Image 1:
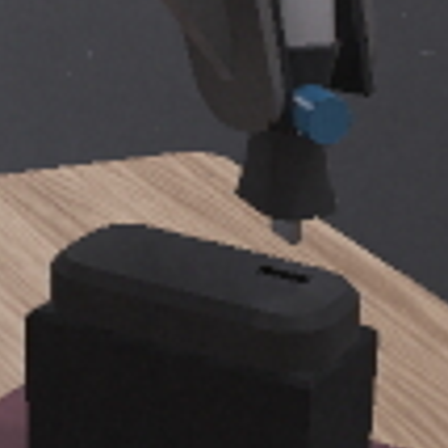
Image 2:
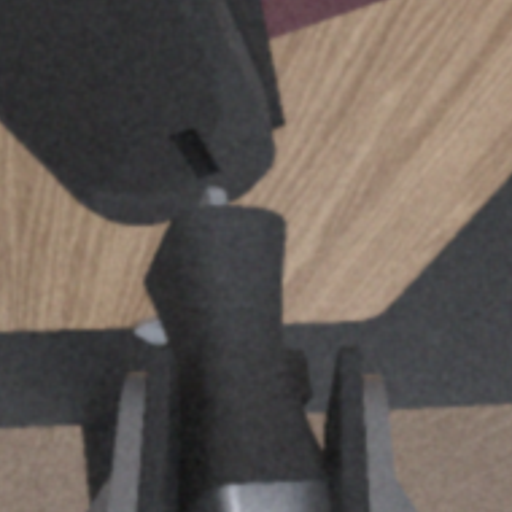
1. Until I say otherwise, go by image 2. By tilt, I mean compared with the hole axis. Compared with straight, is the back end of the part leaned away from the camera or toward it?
Toward the camera
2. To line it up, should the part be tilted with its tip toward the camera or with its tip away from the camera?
Tilt it 3° with its tip toward the camera.
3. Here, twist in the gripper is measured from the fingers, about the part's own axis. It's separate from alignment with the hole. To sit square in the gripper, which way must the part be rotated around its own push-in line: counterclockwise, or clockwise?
It must be rotated counterclockwise, by 20 degrees.
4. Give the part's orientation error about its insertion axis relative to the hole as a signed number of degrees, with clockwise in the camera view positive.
37°
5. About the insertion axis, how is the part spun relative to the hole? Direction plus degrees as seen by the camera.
CW 37°
